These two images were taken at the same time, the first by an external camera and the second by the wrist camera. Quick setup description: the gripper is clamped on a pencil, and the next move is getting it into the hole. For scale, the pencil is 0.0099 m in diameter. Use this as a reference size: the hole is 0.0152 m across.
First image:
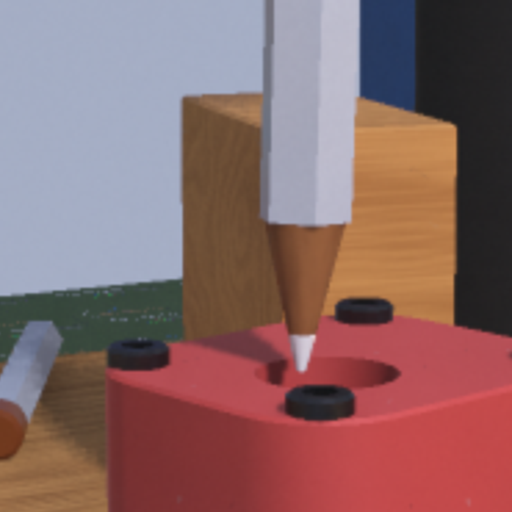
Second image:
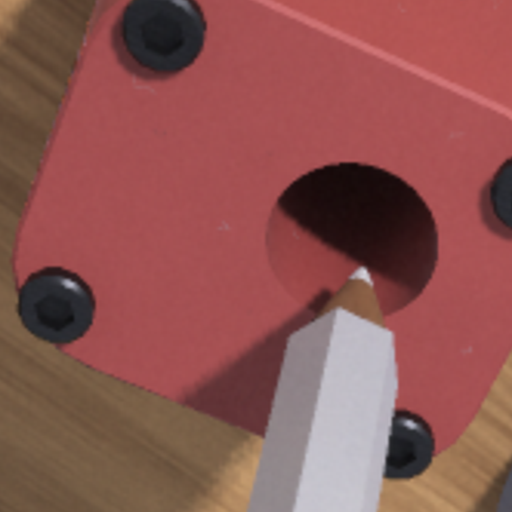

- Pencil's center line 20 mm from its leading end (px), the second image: (338, 386)
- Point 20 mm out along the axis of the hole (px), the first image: (327, 181)
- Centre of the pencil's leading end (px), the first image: (300, 370)
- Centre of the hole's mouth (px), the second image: (352, 244)

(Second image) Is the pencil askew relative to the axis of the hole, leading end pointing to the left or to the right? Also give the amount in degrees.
3 degrees right

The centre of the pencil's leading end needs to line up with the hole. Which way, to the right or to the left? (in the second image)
Left

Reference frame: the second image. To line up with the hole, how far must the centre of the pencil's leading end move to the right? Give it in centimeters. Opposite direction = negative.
-0.11
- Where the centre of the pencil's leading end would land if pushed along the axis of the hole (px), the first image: (300, 372)

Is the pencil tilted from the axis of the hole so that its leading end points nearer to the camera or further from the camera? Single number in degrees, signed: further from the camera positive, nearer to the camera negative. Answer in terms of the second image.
0
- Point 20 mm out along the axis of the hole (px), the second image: (338, 360)
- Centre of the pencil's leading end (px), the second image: (362, 272)

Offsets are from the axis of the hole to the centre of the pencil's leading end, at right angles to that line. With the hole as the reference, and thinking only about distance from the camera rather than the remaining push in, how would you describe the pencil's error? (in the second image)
Further from the camera than the target

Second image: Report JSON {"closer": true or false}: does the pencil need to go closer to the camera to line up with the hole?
{"closer": true}
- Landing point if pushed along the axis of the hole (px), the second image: (362, 271)
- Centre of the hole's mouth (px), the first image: (327, 372)
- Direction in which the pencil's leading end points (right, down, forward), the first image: [-0.02, 0.99, 0.17]

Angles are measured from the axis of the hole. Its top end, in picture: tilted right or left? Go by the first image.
right

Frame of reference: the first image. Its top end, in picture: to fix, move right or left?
left
